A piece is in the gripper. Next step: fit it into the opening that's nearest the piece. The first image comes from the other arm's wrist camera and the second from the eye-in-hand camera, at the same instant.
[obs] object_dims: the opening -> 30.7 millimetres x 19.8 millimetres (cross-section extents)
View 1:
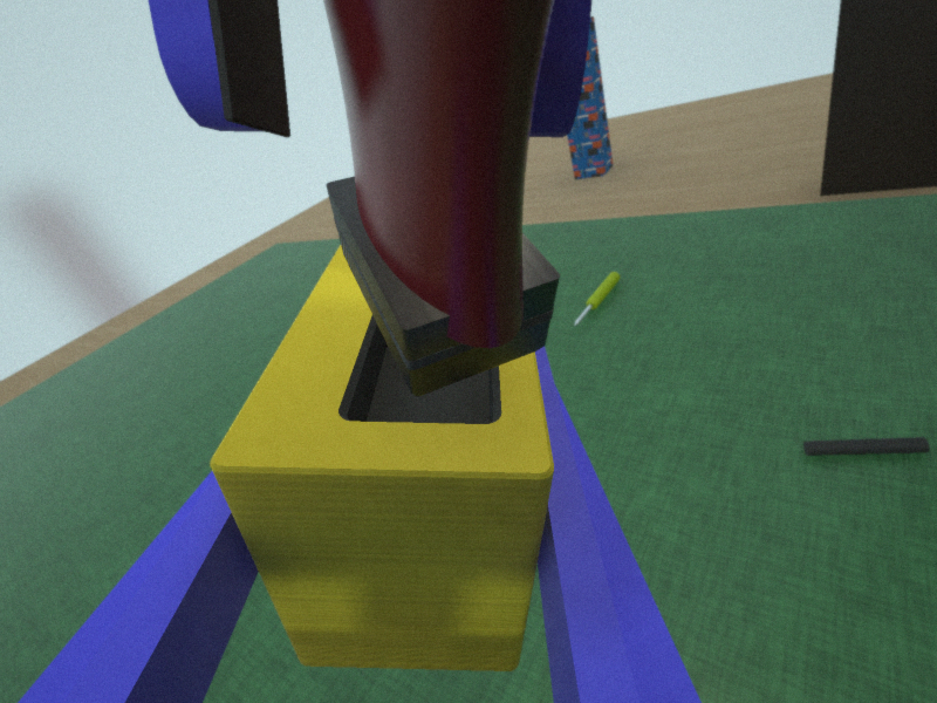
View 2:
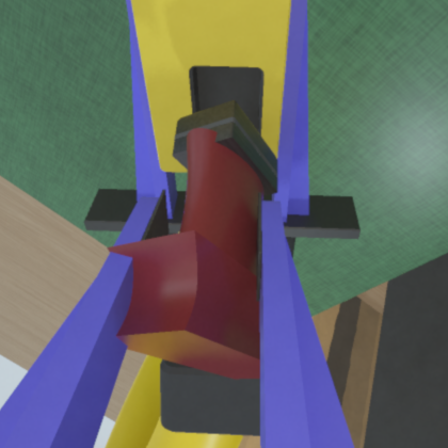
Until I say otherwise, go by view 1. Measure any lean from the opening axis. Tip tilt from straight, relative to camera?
15° away from the camera.
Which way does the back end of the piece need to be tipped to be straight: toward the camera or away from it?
The back end needs to be tipped away from the camera.
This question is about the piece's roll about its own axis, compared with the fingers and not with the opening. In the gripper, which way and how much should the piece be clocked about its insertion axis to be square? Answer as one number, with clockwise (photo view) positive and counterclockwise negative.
27°
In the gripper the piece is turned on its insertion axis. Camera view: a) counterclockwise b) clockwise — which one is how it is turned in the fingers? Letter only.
a
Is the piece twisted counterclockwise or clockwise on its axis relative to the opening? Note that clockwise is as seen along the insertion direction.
counterclockwise
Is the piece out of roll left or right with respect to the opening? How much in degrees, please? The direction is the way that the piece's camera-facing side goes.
27° right
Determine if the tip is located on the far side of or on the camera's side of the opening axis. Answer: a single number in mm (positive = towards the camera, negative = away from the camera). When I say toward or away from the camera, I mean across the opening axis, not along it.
+1.8
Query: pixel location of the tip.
(436, 302)
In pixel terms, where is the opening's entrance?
(429, 349)
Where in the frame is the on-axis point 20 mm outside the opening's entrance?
(423, 227)
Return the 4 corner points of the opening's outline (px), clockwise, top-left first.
(382, 300), (489, 302), (494, 419), (343, 415)
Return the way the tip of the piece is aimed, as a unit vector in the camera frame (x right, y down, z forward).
[-0.01, 0.63, 0.77]
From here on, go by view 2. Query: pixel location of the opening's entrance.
(227, 115)
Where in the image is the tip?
(230, 138)
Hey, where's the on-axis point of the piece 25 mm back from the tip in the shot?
(225, 211)
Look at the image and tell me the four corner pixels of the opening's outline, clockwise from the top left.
(191, 68), (260, 70), (257, 154), (198, 153)
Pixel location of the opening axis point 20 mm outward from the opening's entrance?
(222, 156)
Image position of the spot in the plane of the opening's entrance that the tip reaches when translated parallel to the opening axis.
(232, 119)
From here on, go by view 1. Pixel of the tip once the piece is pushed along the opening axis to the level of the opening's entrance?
(438, 355)
